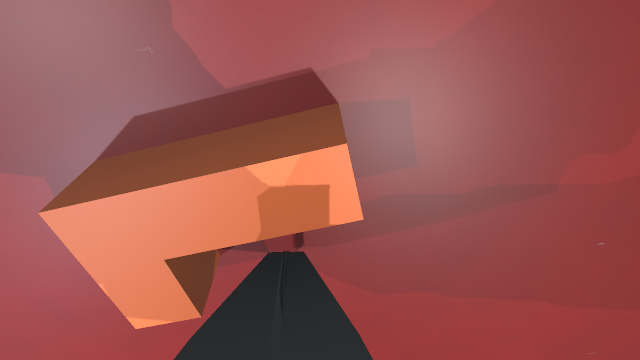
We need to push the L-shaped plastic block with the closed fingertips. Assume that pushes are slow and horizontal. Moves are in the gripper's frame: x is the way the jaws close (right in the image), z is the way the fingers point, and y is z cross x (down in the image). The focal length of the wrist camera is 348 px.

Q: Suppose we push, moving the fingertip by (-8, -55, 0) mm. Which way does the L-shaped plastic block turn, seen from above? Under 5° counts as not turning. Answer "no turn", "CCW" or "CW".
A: CCW

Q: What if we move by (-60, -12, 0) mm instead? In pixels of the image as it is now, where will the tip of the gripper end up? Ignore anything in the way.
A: (106, 243)

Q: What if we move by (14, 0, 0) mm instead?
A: (325, 263)

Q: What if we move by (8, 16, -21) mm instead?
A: (309, 346)
